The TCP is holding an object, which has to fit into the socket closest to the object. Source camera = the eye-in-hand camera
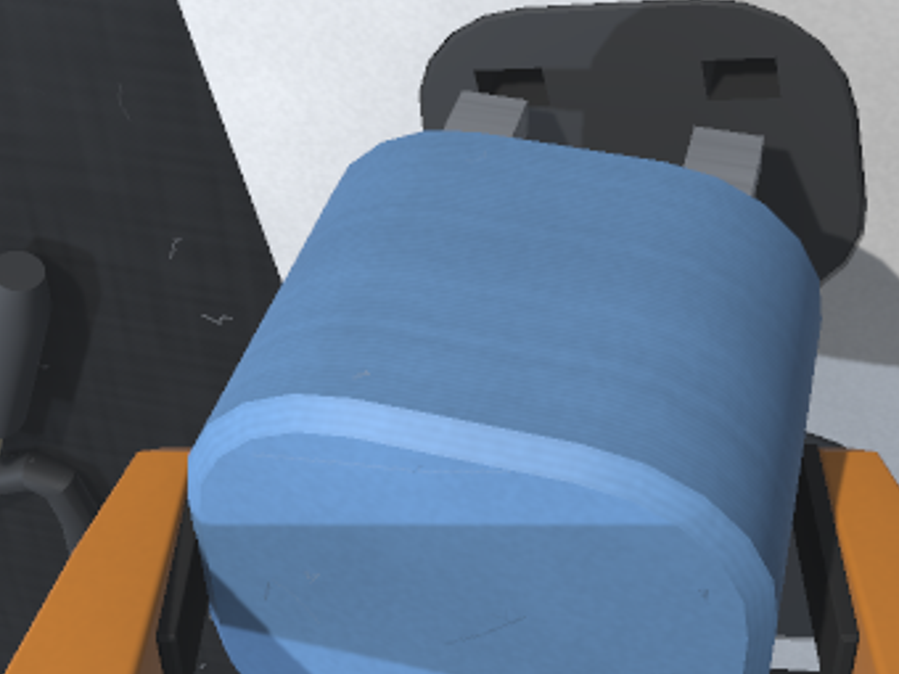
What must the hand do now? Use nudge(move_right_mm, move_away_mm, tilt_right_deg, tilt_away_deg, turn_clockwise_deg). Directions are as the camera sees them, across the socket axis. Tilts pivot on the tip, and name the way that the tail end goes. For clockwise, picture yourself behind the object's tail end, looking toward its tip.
nudge(2.1, -3.0, 2, -1, -12)
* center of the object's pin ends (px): x=607, y=204
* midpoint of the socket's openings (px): x=639, y=164
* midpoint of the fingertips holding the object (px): x=507, y=476
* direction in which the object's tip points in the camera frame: [0.26, -0.57, 0.78]
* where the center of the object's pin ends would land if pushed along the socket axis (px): x=613, y=181
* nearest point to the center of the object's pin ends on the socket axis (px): x=634, y=186
